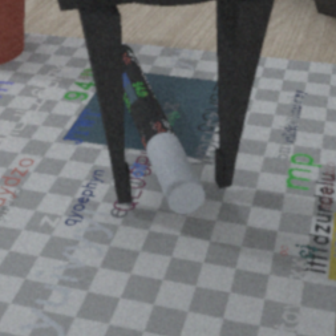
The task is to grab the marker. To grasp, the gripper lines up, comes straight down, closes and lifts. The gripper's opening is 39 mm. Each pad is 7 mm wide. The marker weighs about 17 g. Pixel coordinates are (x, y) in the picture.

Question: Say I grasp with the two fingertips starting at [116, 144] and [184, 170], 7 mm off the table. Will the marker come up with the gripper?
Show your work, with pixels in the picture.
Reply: Way in: a finger hits the marker at [181, 158].
Answer: No
